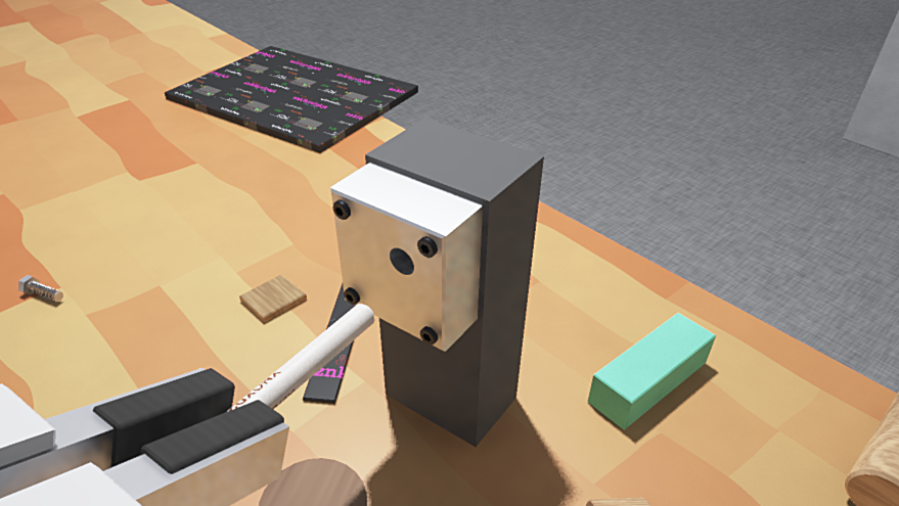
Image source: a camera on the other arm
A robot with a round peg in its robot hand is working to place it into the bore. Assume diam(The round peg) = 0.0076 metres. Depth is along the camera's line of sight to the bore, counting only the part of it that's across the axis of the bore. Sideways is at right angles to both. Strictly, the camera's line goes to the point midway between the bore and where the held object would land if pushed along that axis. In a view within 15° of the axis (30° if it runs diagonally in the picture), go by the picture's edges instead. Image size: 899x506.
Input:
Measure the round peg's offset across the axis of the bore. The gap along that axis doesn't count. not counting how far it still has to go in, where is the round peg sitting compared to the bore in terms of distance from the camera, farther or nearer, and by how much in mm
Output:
farther, 7.2 mm
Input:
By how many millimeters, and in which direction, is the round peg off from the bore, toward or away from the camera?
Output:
7.2 mm away from the camera
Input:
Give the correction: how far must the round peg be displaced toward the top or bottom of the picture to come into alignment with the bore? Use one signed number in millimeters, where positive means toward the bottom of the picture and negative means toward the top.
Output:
-5.4 mm
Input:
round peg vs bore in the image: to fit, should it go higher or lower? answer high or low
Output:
high
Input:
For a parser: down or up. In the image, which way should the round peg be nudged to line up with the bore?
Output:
up
